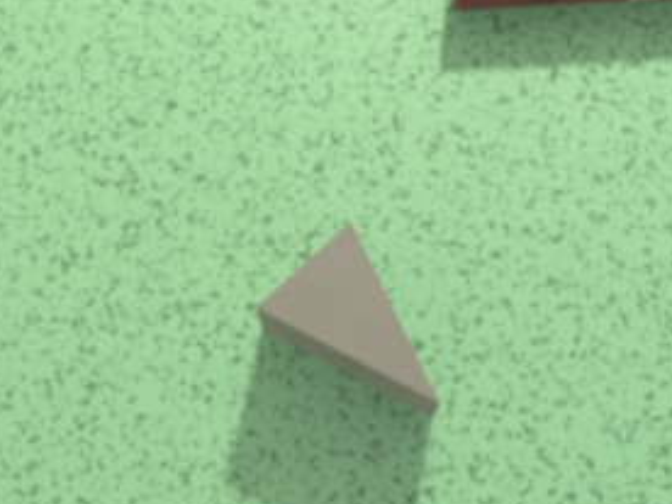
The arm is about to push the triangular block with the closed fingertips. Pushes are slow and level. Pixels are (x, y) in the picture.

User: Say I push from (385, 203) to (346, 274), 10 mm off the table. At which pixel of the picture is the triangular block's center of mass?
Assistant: (348, 321)

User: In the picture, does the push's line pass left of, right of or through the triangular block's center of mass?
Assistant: Left of it

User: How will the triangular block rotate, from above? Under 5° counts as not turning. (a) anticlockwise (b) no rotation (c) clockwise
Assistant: a
